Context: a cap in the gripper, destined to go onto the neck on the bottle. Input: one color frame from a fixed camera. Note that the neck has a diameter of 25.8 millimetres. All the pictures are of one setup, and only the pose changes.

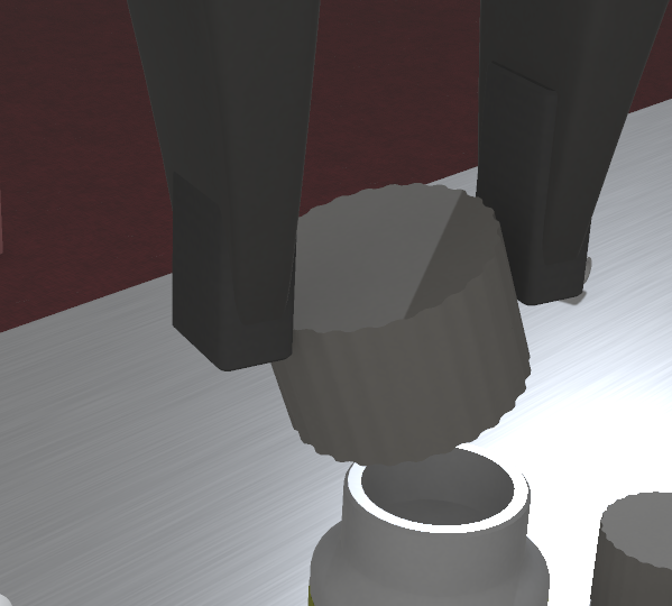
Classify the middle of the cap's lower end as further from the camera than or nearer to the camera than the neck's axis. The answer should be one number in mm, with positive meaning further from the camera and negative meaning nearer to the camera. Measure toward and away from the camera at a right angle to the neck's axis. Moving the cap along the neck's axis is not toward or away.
-2.2
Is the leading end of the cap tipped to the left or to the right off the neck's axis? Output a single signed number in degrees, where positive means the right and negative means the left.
16
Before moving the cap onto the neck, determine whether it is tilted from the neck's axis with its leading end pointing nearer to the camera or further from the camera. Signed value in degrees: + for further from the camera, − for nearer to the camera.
11
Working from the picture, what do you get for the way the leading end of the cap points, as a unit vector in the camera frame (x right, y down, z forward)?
[0.20, 0.80, 0.56]
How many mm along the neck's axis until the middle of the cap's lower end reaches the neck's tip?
16.2 mm

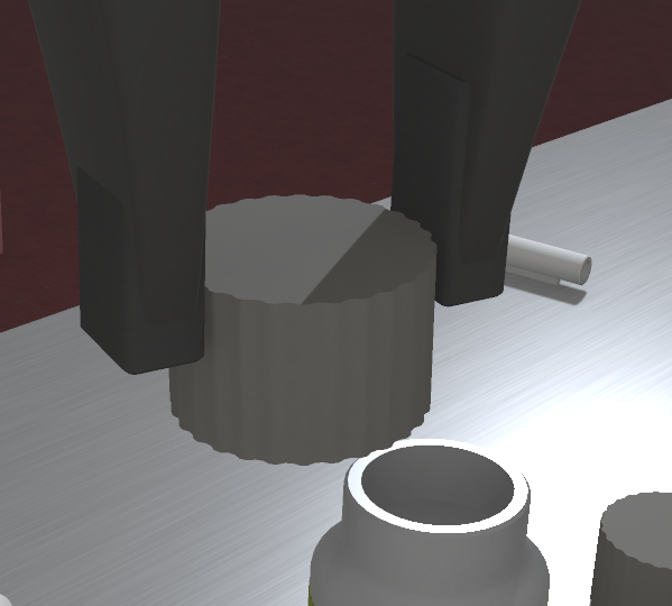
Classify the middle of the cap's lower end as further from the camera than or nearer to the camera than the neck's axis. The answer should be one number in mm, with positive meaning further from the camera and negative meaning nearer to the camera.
-11.0
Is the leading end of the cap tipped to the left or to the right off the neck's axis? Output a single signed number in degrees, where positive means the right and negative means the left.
2
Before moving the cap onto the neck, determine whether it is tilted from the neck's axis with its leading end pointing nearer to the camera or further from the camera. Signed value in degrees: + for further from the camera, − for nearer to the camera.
1
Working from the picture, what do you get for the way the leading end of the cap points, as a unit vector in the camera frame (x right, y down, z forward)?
[-0.04, 0.90, 0.44]
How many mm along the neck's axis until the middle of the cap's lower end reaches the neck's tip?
18.0 mm

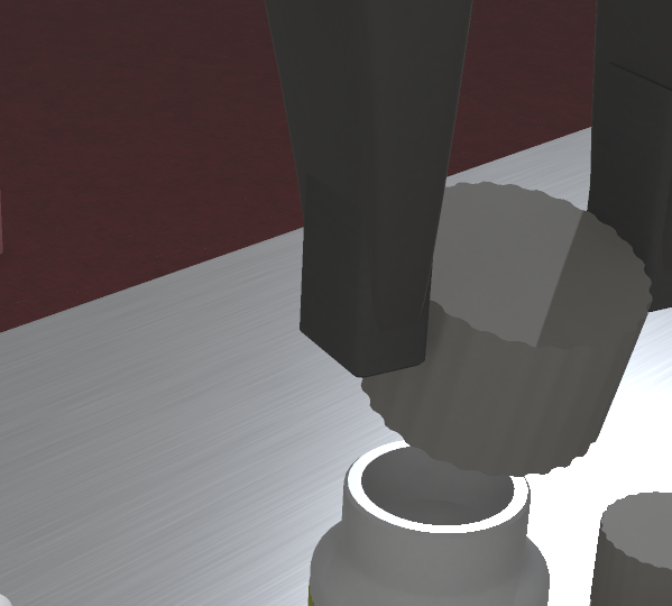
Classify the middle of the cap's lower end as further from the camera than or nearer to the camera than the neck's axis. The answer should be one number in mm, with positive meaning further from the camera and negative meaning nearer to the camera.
-5.8
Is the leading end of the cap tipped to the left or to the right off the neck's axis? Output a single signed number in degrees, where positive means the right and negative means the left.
-10
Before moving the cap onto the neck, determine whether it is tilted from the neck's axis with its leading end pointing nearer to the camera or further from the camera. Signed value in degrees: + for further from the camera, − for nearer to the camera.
13
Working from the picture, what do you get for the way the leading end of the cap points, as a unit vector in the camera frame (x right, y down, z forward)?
[-0.24, 0.76, 0.60]
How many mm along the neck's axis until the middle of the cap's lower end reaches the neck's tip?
18.5 mm

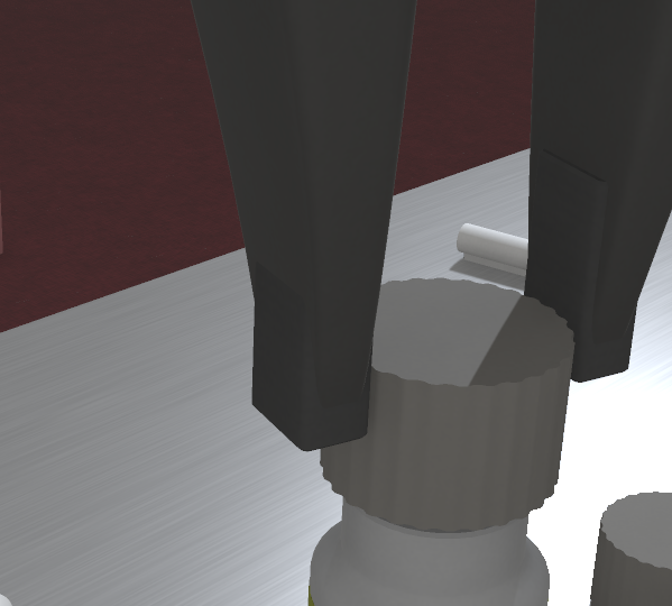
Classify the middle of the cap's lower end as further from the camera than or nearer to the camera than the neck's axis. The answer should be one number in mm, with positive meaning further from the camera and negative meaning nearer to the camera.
0.0
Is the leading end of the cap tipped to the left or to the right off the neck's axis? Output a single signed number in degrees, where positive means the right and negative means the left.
0
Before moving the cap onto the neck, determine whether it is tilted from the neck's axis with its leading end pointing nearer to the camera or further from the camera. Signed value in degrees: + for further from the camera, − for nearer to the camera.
0
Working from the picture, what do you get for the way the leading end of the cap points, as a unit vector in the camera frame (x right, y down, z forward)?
[-0.08, 0.91, 0.42]
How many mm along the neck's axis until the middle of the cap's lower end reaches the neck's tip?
2.8 mm

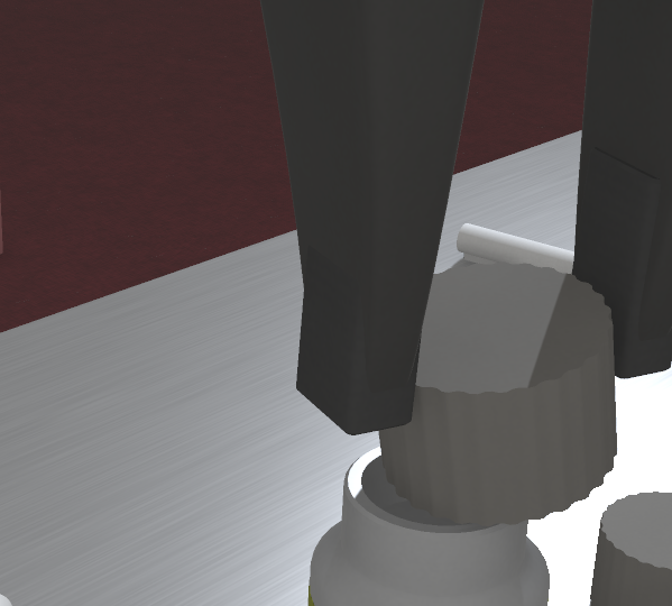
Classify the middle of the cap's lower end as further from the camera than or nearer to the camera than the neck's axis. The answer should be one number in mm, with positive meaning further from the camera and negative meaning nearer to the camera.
4.3
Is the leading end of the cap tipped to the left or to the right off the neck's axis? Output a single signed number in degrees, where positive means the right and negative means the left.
9
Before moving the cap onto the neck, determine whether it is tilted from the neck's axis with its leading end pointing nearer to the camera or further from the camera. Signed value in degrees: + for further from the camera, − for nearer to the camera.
7
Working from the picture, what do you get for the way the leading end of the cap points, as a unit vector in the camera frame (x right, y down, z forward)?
[0.08, 0.85, 0.52]
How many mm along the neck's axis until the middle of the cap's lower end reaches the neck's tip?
3.5 mm

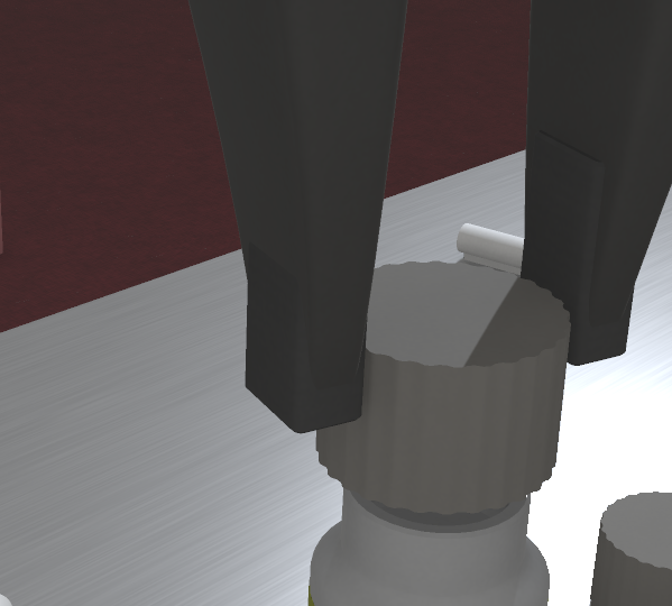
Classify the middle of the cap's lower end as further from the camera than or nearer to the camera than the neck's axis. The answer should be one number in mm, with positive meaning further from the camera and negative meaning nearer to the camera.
-0.6
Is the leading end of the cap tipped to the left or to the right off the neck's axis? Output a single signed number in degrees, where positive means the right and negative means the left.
1
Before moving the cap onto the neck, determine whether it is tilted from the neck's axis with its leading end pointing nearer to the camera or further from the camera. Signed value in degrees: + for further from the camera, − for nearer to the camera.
0
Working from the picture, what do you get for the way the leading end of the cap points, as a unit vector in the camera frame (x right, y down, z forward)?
[-0.07, 0.91, 0.42]
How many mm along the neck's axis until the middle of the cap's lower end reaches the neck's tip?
5.6 mm

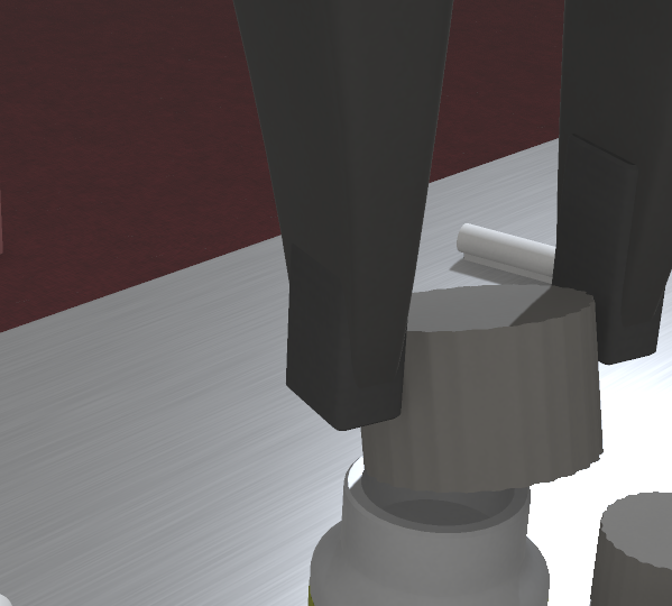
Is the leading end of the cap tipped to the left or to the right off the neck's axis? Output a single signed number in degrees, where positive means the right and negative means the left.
9
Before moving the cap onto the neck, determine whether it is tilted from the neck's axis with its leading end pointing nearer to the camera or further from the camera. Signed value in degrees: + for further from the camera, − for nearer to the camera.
-14
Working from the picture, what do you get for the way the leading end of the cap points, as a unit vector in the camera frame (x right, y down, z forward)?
[0.07, 0.98, 0.18]
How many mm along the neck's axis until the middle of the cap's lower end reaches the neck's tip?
4.8 mm

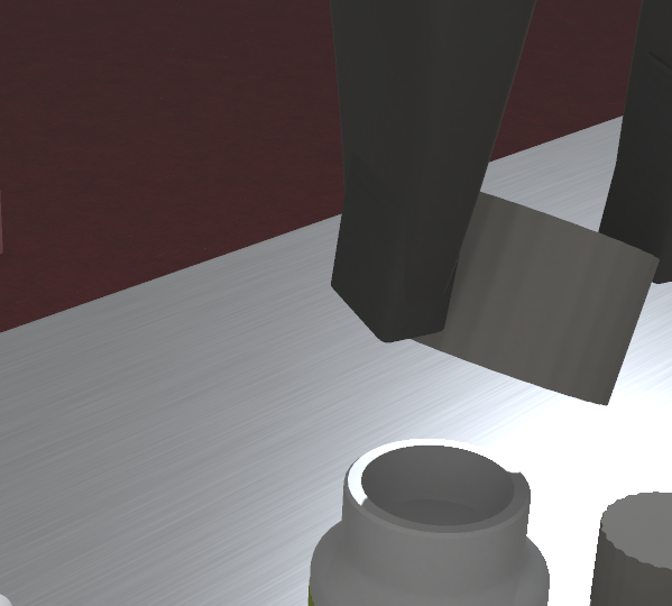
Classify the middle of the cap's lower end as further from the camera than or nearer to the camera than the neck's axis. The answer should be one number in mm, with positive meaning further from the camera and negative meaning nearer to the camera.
5.0
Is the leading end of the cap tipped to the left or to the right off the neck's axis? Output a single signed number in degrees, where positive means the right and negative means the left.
-14
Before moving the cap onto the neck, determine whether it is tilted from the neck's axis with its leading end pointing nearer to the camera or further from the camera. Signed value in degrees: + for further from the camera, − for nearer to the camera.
-24
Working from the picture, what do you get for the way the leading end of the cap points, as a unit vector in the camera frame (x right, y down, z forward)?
[-0.33, 0.94, 0.02]
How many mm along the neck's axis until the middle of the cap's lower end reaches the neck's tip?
16.4 mm
